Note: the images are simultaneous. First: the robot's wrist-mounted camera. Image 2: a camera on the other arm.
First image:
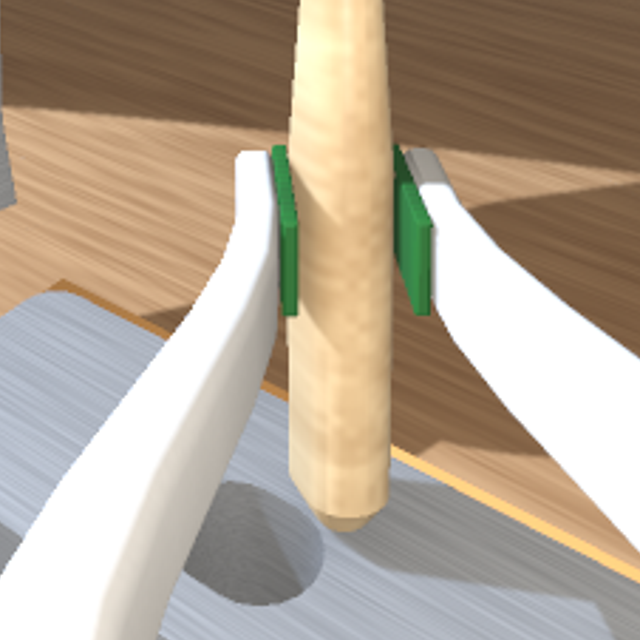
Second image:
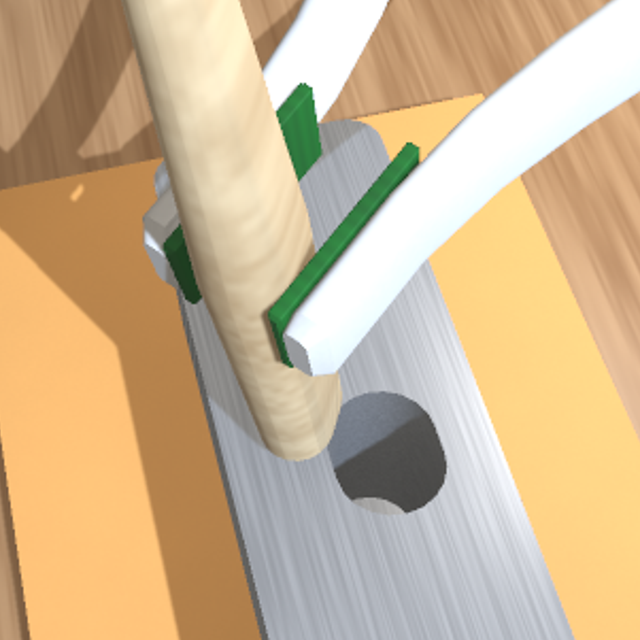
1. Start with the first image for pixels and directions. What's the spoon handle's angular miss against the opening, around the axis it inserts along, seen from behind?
31 degrees clockwise
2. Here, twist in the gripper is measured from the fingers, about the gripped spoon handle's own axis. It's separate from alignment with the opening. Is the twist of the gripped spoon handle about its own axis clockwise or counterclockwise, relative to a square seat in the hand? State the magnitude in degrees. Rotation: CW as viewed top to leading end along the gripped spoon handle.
counterclockwise, 22°
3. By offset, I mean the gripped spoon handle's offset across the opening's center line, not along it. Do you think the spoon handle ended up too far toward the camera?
No
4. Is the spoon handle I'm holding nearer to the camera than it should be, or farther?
It's farther than it should be.
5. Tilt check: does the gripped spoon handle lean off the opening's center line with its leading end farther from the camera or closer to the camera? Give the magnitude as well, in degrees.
closer, 10°
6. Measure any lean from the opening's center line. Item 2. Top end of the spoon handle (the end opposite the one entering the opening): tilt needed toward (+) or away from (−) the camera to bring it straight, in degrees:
10°
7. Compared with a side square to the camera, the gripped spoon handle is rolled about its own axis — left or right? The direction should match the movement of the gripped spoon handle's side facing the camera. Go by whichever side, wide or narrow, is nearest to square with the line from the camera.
right
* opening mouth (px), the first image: [243, 539]
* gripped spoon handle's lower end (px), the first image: [337, 508]
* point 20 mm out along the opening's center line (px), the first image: [242, 406]
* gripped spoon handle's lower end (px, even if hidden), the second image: [304, 423]
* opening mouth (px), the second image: [386, 451]
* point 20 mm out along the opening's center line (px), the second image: [396, 373]
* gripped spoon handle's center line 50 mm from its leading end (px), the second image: [243, 217]
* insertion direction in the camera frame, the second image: [0.01, 0.40, 0.92]
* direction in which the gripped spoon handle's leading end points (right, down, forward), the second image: [0.12, 0.28, 0.95]
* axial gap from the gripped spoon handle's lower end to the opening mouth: 0.8 mm
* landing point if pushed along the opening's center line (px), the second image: [304, 426]
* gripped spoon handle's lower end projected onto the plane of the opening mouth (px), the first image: [337, 514]
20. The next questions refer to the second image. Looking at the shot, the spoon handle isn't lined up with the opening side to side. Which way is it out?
Left
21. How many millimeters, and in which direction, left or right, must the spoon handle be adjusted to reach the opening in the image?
11.9 mm, right
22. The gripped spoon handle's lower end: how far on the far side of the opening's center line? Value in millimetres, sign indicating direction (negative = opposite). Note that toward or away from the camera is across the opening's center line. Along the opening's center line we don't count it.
3.5
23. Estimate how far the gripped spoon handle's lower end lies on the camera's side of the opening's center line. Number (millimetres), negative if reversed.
-3.5
